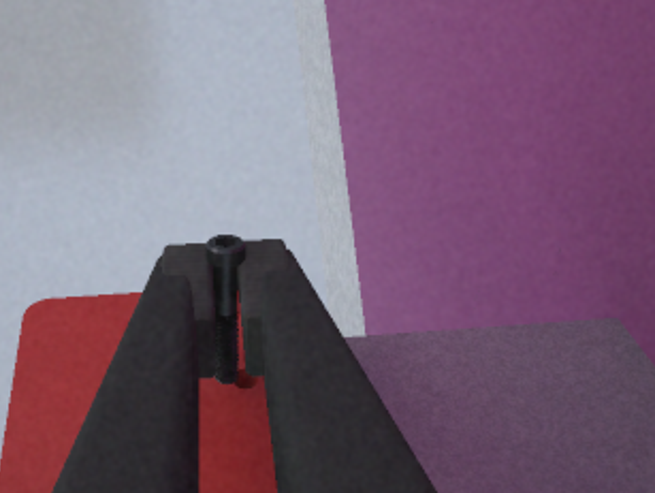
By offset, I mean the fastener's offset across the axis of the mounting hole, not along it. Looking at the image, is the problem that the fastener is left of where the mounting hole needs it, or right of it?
It's left of it.

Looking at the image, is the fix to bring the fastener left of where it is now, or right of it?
The fix is to bring it right.

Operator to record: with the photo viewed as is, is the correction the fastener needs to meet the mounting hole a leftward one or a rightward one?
Rightward

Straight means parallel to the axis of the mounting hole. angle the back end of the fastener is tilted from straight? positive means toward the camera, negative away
-11°

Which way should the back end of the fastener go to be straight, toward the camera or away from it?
Toward the camera, by 11°.

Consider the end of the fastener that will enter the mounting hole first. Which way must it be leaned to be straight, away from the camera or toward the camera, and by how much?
Away from the camera, 11°

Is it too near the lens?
Yes
